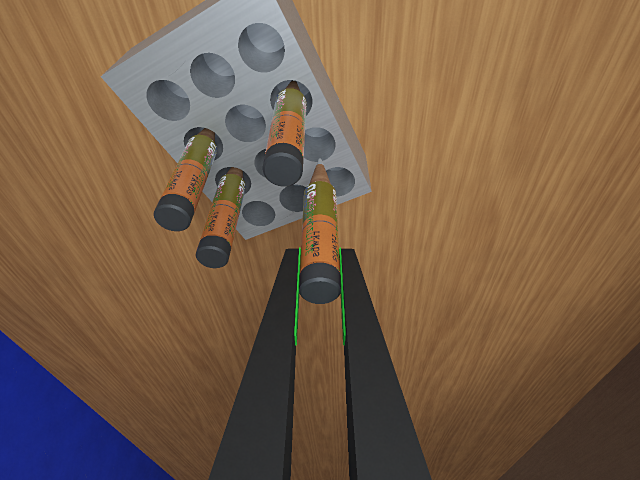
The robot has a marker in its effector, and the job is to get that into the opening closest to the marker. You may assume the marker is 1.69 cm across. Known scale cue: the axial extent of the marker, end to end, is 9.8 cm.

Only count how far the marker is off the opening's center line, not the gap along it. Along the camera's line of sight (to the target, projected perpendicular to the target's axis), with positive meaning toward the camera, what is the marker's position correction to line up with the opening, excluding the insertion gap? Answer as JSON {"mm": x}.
{"mm": 4}

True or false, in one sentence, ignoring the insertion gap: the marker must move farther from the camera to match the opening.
False, it must not move farther from the camera.

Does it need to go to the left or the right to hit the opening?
left
